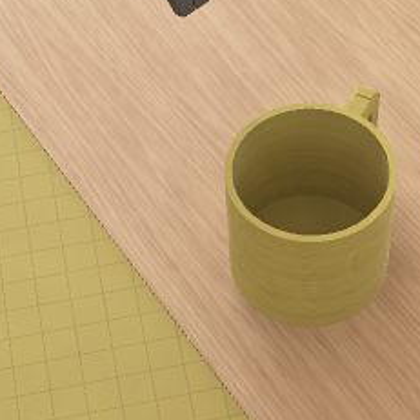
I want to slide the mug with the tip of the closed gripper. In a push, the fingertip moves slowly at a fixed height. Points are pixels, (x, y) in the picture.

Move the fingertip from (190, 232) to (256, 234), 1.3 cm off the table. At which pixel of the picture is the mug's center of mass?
(314, 215)

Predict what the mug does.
It slides along with almost no turn.
